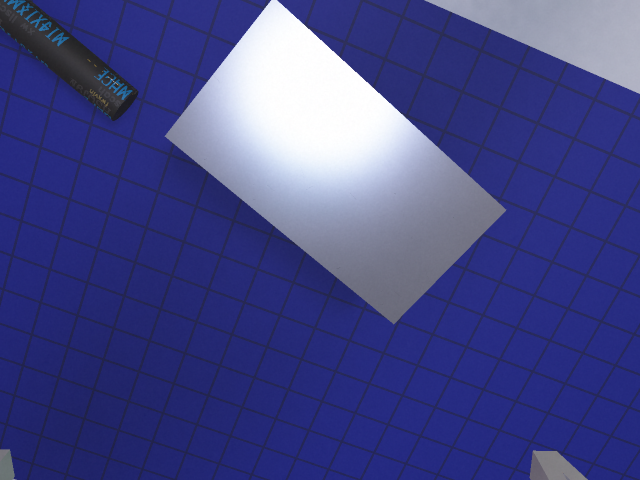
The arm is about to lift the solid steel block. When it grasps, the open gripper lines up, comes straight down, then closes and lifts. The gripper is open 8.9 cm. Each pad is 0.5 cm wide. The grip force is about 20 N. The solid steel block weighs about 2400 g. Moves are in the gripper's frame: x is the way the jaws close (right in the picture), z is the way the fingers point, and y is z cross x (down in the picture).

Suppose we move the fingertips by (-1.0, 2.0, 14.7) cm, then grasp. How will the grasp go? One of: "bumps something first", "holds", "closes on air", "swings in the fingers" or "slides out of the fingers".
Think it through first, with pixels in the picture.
Open fingertips: (172, 275) and (385, 276)
Their height above the table: 2.1 cm
Way in: a finger hits the solid steel block at (403, 308).
Answer: bumps something first
